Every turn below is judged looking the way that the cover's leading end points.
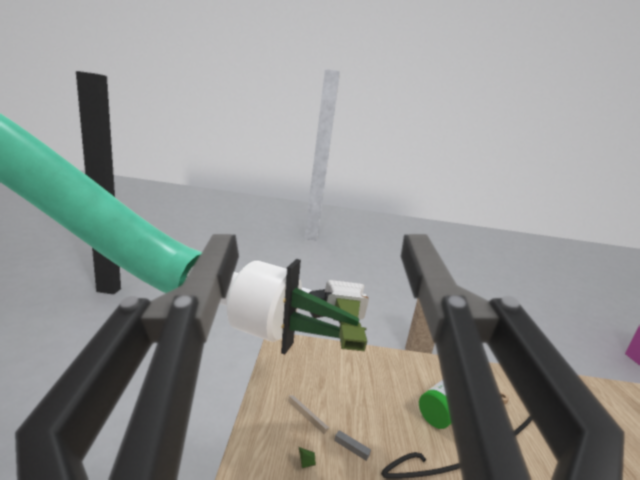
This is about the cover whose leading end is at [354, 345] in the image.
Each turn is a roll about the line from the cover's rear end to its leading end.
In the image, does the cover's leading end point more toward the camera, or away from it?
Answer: Toward

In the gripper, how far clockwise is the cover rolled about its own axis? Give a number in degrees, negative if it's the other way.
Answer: -4
